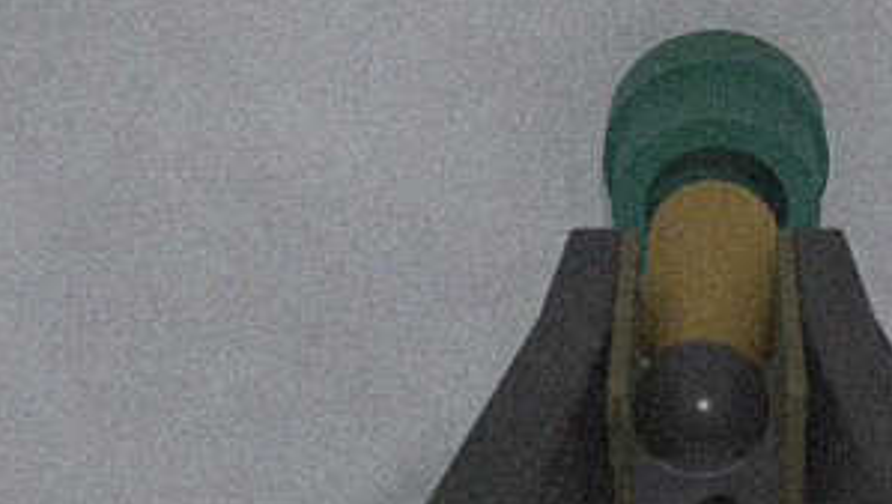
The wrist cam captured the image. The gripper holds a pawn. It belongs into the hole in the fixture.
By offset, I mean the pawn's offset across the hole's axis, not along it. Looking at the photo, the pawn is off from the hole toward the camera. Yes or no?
Yes

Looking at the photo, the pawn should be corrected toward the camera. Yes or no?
No

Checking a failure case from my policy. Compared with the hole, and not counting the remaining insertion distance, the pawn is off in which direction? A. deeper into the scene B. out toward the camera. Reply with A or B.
B

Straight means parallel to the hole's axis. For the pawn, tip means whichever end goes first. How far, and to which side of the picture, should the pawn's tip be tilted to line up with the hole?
2° to the left

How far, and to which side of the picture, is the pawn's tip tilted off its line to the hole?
2° to the right

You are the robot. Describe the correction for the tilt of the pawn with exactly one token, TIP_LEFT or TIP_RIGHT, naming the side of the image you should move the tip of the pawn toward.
TIP_LEFT
